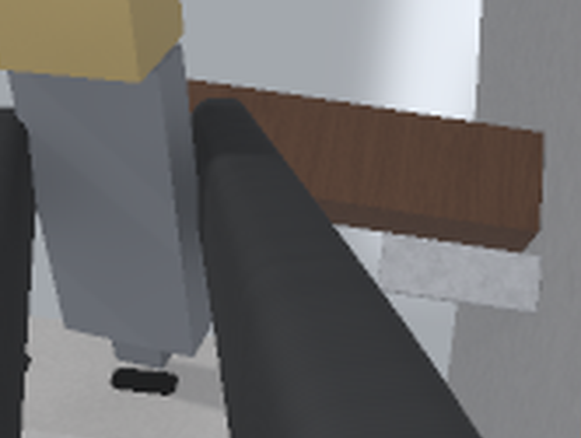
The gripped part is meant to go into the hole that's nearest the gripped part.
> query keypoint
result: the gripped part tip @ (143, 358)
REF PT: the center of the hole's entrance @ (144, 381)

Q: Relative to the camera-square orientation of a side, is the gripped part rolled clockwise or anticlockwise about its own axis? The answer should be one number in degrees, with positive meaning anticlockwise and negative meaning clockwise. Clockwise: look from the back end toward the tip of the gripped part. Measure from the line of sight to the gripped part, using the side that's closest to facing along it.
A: -31.2
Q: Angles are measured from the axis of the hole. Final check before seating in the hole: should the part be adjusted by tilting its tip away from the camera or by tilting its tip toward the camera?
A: It should be adjusted by tilting its tip 2.1° toward the camera.
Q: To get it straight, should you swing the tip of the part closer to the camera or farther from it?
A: closer
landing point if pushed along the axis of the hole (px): (143, 379)
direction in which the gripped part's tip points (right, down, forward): [0.13, 0.87, 0.47]
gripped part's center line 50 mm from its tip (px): (84, 8)
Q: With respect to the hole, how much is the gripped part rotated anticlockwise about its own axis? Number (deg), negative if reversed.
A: -13.5
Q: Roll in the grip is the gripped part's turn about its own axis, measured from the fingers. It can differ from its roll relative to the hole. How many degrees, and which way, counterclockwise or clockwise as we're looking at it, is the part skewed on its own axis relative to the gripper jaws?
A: 27.3 degrees clockwise
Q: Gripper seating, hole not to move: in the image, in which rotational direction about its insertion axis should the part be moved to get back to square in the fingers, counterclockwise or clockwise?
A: Counterclockwise
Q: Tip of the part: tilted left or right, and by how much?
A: Right by 6.0°
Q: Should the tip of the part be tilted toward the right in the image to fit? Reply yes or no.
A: no
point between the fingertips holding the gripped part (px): (112, 149)
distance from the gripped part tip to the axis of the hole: 0.3 mm
